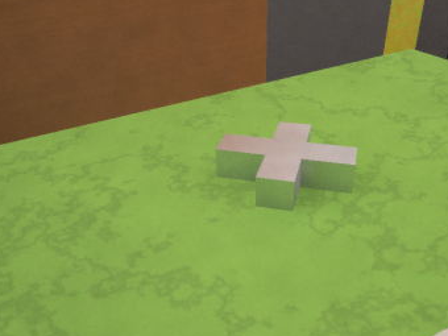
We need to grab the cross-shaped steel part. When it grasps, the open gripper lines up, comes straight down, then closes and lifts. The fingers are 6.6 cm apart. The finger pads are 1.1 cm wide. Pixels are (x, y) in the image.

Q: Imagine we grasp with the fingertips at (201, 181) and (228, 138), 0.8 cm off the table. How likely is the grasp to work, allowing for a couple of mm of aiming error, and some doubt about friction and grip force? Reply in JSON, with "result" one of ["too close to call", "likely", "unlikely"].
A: {"result": "too close to call"}
